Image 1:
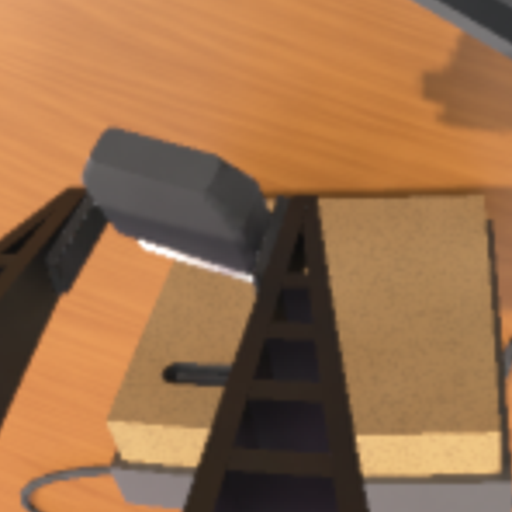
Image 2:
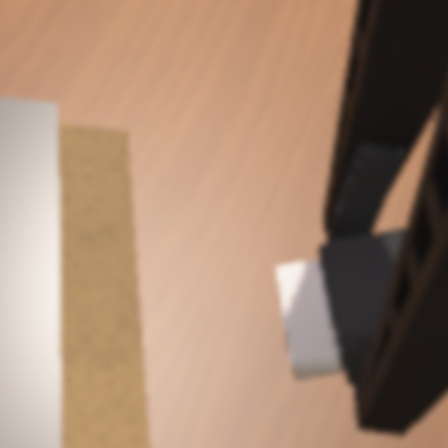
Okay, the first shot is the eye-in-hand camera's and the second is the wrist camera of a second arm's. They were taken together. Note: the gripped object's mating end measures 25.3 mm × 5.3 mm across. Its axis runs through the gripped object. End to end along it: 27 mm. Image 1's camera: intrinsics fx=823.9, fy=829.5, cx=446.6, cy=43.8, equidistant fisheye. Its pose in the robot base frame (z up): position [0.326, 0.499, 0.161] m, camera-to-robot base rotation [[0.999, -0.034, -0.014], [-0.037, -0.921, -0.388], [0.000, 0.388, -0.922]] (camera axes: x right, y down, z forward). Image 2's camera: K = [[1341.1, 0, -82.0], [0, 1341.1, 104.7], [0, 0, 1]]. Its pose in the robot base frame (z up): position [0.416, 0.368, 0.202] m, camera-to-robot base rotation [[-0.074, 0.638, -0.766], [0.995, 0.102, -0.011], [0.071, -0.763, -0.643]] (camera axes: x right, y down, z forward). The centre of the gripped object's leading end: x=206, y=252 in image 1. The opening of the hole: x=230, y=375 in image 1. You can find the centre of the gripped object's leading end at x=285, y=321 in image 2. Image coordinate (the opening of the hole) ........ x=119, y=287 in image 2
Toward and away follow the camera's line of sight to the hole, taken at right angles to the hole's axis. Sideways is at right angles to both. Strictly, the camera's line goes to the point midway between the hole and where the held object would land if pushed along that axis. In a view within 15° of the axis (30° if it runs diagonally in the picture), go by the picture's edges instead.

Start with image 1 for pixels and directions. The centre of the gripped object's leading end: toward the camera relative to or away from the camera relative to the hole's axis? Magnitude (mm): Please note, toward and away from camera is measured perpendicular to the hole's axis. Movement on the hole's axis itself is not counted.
away, 3 mm
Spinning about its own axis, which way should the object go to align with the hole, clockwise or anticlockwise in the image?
It should go anticlockwise.
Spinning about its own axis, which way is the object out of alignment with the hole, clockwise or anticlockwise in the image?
It's out clockwise.
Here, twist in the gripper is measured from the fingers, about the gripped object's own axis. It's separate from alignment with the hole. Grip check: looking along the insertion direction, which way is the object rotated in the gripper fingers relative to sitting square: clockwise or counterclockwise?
Clockwise
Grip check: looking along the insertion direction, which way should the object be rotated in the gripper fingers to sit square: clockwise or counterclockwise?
Counterclockwise
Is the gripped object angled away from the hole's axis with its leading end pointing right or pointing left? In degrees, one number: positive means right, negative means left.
9.5
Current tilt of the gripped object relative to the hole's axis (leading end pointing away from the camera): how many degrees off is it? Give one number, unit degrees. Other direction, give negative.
23.4
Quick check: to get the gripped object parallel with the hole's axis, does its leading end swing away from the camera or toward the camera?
toward
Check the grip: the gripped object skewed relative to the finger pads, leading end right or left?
right
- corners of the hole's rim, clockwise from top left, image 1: x=167, y=361, x=303, y=366, x=298, y=389, x=158, y=383
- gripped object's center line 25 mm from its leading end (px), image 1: x=157, y=165
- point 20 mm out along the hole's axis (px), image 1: x=207, y=287
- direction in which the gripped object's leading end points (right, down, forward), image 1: [0.04, 0.67, 0.74]
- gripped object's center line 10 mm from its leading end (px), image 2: x=356, y=308
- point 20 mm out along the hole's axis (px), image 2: x=259, y=302
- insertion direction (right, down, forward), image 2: [-0.99, -0.10, 0.01]
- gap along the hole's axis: 24 mm
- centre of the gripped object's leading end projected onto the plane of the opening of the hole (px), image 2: x=115, y=303
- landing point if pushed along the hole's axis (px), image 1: x=233, y=362
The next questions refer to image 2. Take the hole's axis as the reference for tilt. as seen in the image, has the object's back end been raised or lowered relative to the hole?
it's been raised.
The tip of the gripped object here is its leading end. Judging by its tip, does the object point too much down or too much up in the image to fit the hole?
down
